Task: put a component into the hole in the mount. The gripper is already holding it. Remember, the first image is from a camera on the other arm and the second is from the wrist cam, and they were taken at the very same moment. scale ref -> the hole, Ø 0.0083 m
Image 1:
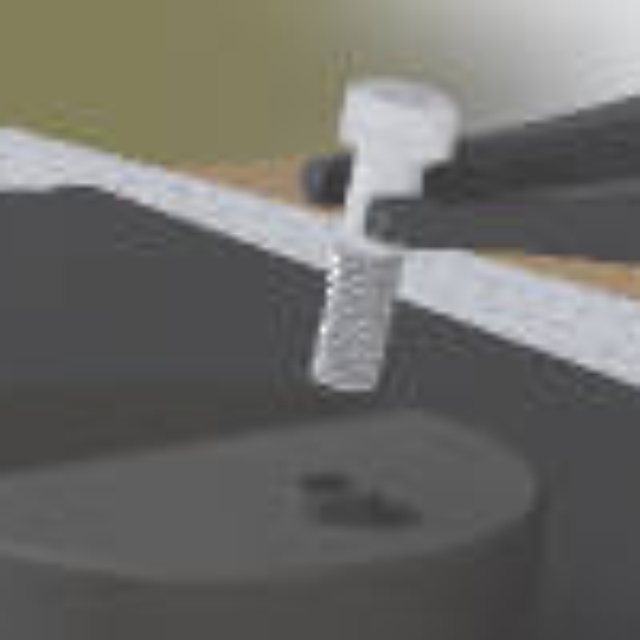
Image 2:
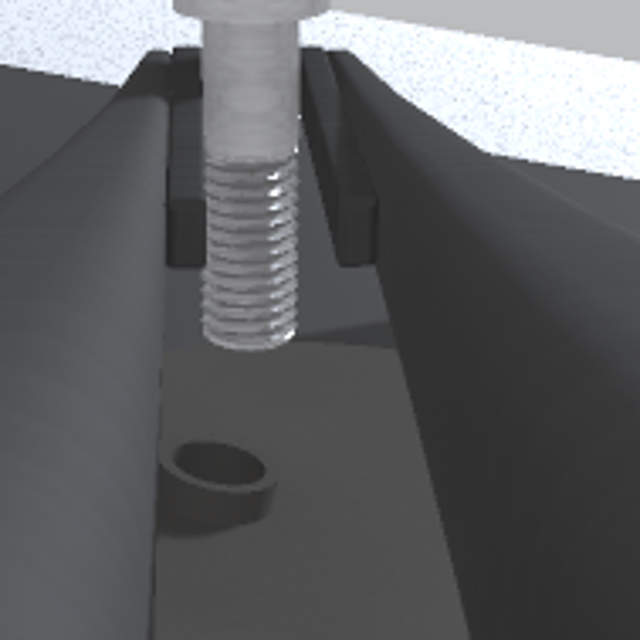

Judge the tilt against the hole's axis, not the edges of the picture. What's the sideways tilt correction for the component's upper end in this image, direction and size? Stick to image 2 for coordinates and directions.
Right, 10°

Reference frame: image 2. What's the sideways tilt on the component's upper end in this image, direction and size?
Left, 10°

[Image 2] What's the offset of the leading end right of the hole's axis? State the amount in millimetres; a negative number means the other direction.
+0.4

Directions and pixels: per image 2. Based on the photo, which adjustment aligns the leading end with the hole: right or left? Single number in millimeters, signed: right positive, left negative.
-0.4

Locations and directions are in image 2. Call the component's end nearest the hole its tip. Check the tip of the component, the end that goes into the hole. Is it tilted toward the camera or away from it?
Away from it

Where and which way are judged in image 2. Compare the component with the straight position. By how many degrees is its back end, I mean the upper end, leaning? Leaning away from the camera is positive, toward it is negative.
-3°
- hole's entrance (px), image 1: (334, 484)
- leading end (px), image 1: (343, 378)
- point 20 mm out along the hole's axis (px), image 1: (345, 315)
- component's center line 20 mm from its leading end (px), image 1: (379, 211)
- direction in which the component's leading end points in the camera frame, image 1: [-0.18, 0.85, 0.50]
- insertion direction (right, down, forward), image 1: [-0.04, 0.92, 0.39]
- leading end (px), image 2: (249, 333)
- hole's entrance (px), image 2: (218, 462)
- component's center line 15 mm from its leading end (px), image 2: (250, 162)
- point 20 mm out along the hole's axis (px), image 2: (261, 247)
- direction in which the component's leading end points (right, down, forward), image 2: [0.01, 0.97, 0.24]
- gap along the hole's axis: 12.6 mm
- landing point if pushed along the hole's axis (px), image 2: (222, 466)
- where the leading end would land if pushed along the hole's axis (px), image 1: (336, 483)
